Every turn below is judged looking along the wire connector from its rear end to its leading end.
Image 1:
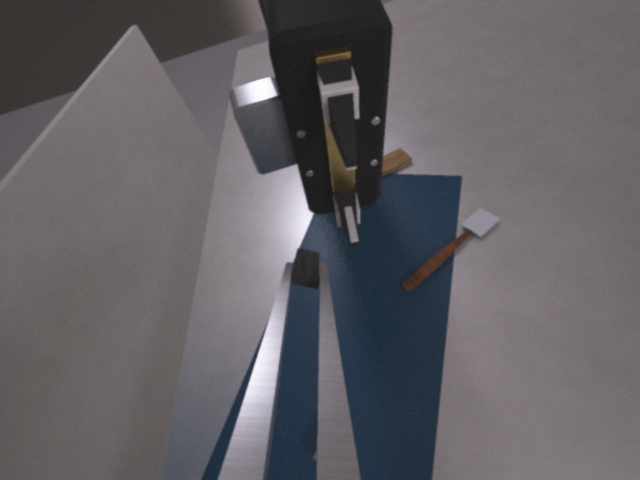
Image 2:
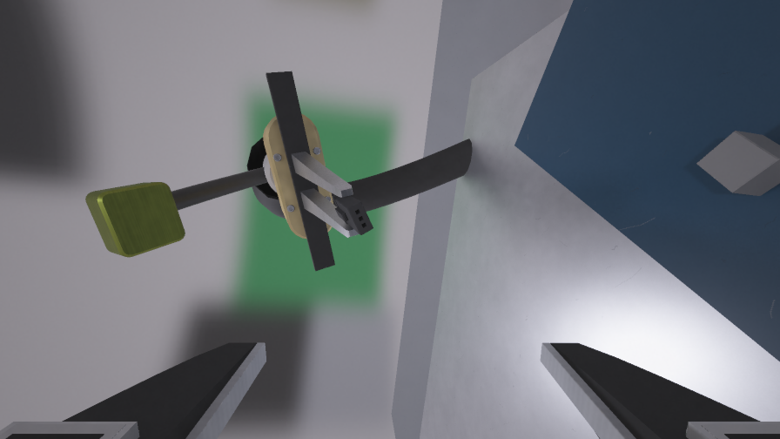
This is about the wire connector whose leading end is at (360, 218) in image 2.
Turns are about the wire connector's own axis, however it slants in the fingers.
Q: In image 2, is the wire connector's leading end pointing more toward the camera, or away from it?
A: toward
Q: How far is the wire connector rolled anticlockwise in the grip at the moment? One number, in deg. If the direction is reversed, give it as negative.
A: -15
